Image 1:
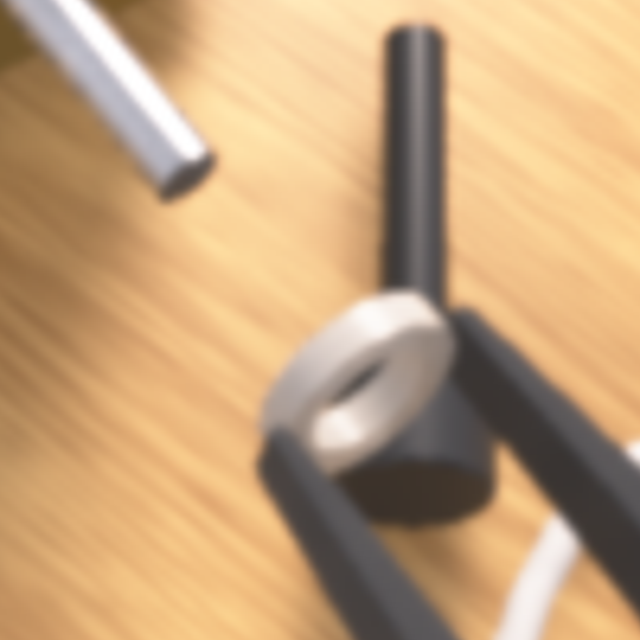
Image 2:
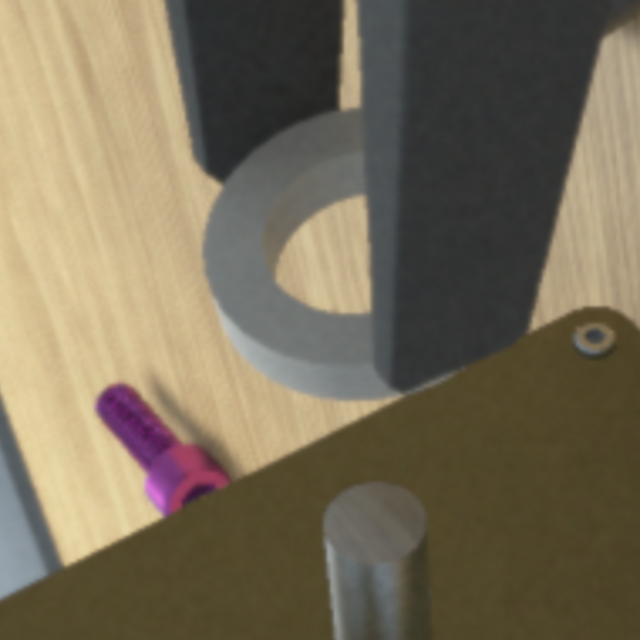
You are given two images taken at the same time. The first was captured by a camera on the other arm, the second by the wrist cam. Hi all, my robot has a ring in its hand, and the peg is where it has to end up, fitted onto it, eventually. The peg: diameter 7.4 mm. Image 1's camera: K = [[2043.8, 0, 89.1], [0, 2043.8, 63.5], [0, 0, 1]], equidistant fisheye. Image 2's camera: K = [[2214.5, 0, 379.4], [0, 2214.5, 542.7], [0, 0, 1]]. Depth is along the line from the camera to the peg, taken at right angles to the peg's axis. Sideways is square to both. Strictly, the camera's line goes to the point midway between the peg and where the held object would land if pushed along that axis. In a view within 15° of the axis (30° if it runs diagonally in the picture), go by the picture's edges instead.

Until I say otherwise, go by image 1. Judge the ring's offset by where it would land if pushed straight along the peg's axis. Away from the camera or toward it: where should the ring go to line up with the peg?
Toward it
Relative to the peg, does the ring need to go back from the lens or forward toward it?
Forward toward the lens, 1.3 mm.
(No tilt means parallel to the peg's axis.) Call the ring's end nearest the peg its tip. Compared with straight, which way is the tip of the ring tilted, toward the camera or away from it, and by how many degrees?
Away from the camera, 8.7°
